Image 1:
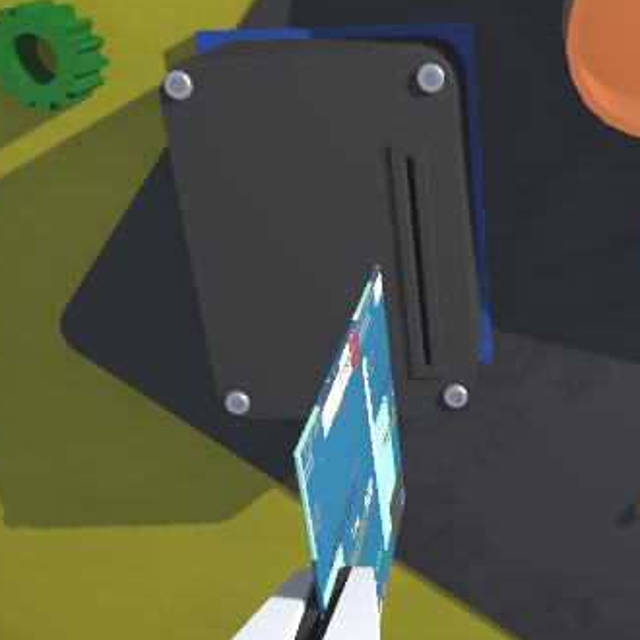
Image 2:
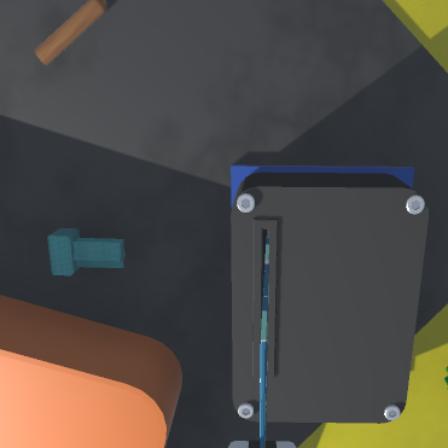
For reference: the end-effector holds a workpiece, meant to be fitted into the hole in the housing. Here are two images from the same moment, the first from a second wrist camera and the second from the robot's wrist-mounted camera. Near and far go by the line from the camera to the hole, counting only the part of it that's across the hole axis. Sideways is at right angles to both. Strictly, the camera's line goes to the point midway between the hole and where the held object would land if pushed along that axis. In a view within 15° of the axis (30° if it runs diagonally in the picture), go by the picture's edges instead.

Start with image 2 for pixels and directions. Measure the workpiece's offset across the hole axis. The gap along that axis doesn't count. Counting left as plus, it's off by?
-0.9 mm
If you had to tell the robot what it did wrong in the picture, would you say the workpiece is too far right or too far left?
I'd say it's too far right.
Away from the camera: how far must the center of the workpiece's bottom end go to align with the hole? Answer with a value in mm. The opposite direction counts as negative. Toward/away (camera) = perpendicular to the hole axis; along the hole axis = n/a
9.3
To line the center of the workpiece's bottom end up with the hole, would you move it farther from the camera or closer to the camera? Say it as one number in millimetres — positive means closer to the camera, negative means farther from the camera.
-9.3
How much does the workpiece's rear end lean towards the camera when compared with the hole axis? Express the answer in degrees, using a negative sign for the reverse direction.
0.3
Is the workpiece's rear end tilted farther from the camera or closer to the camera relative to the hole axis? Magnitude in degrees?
closer, 0.3 degrees
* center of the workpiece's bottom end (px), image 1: (391, 388)
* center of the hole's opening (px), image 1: (418, 267)
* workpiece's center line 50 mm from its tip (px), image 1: (358, 501)
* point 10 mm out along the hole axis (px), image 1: (414, 279)
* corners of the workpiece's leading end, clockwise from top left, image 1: (376, 272), (380, 272), (404, 492), (400, 492)
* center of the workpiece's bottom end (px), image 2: (266, 329)
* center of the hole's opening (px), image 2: (264, 302)
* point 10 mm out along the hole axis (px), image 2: (264, 310)
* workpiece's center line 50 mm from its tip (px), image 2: (264, 399)
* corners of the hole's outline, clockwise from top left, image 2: (263, 232), (267, 232), (265, 367), (261, 367)
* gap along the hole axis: 58.5 mm
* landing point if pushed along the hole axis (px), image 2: (267, 278)
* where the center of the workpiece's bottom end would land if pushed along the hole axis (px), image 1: (417, 302)
